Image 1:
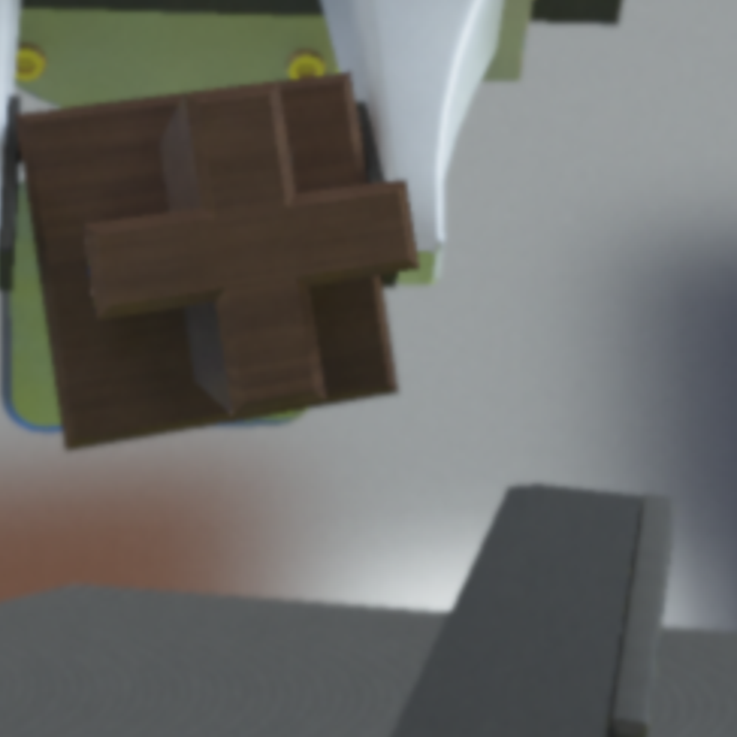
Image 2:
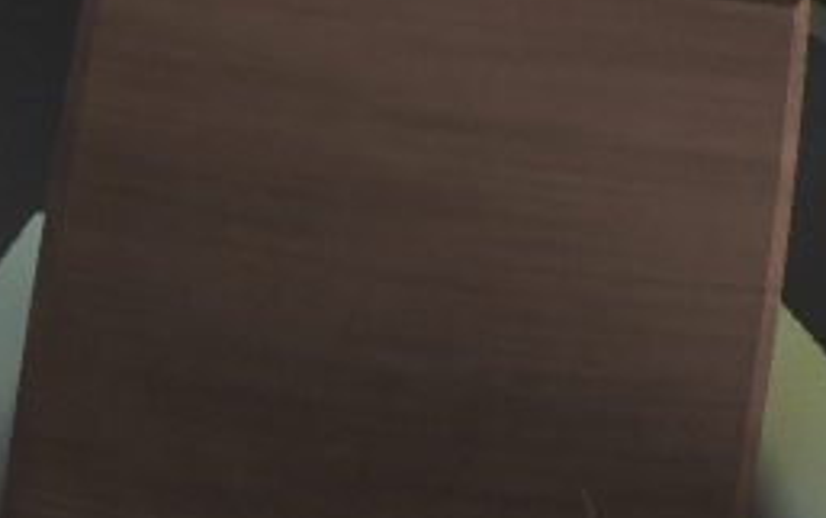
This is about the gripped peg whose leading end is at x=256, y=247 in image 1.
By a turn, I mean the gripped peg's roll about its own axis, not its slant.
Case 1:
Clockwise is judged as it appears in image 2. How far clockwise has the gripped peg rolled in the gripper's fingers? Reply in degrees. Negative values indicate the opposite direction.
8
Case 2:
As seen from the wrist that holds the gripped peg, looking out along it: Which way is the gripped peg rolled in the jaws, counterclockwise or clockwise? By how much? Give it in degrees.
8° clockwise
